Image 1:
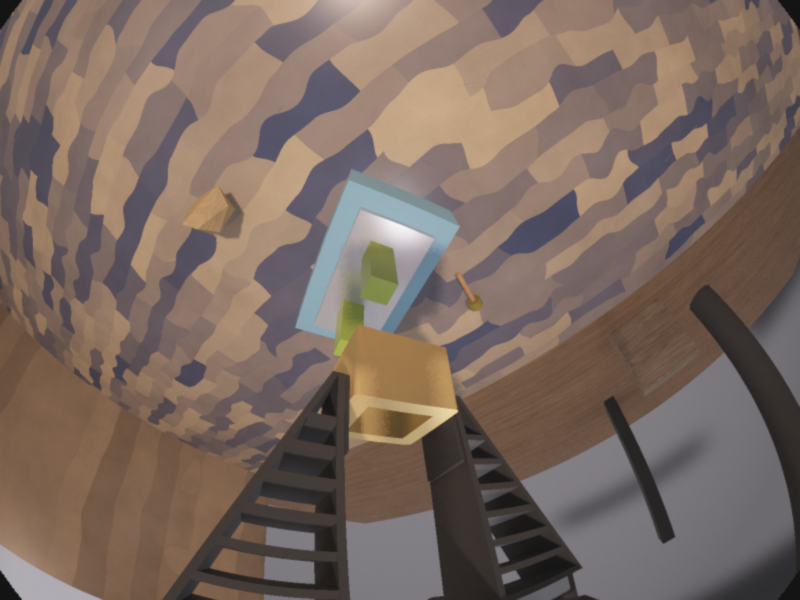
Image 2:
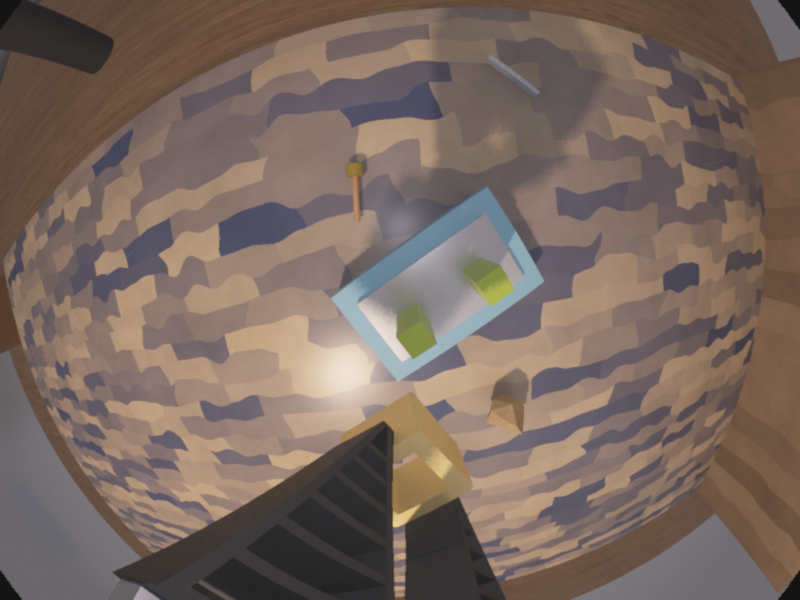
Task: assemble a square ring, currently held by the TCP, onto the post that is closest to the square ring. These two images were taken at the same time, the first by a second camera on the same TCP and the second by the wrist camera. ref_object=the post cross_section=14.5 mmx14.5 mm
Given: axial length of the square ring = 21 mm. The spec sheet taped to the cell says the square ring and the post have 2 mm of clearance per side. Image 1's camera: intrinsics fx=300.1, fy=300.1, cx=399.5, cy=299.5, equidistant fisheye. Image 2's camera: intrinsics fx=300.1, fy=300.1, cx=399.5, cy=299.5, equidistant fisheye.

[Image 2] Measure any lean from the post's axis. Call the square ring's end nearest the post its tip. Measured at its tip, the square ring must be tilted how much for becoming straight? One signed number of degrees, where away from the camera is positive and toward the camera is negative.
-3°
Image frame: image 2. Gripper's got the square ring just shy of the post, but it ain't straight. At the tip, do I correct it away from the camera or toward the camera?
Toward
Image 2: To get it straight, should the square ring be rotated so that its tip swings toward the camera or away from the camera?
Toward the camera
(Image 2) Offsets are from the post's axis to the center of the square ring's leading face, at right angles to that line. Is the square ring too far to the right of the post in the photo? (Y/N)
N
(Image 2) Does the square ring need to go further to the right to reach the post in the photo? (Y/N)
Y
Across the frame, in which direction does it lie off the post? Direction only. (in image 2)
left
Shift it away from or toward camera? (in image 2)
Toward
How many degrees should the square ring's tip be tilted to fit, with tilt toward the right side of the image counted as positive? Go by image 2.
4°
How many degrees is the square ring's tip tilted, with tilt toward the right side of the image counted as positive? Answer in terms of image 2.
-4°
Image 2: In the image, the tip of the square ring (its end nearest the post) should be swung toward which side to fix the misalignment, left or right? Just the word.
right
